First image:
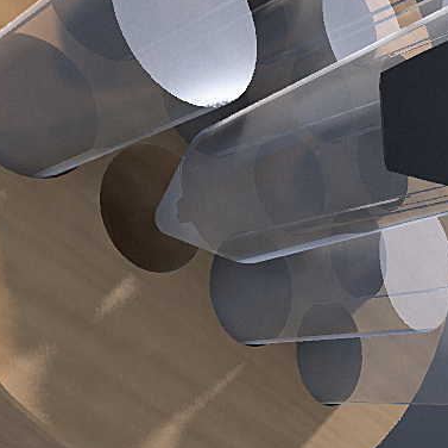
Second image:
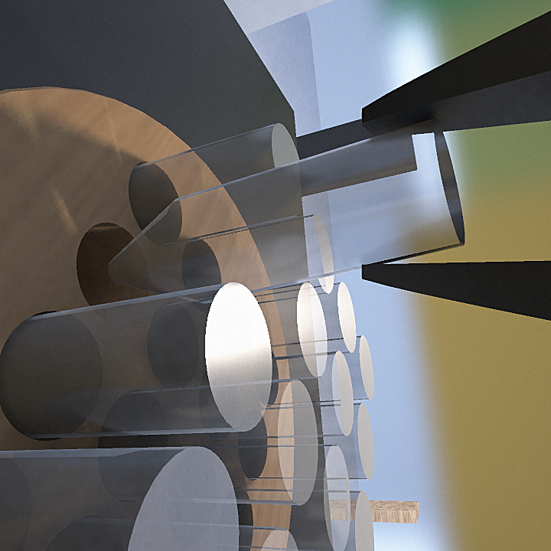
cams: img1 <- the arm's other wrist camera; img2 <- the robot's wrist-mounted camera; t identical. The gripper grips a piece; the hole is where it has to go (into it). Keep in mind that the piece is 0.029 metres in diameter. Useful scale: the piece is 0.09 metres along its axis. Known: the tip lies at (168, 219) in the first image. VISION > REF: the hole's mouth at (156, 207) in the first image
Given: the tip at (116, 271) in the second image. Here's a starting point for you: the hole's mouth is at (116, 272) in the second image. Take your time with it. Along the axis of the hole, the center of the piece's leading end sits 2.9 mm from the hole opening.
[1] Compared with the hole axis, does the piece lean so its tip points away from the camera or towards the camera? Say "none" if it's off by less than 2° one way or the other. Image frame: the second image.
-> towards
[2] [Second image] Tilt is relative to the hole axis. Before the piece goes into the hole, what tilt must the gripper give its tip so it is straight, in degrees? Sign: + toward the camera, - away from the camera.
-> -3°
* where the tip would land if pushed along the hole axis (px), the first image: (160, 221)
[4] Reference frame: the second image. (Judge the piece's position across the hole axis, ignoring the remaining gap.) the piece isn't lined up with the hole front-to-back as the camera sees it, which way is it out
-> forward, toward the camera
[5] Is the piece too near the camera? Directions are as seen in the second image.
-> Yes
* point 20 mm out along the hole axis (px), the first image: (214, 190)
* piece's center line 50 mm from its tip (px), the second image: (279, 228)
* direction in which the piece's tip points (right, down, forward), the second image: [-0.93, 0.22, 0.30]
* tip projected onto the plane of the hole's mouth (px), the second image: (108, 273)
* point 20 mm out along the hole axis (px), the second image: (173, 261)
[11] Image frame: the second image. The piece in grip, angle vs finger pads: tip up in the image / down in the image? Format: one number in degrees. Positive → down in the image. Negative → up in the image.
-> 12
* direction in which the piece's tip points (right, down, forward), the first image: [-0.68, 0.19, 0.71]
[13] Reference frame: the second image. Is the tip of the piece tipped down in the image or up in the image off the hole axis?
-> down
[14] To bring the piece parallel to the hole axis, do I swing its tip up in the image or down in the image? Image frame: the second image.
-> up
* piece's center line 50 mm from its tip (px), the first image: (326, 160)
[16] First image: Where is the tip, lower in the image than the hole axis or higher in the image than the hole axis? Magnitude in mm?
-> lower, 3.3 mm
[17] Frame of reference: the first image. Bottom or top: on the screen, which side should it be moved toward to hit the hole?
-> top
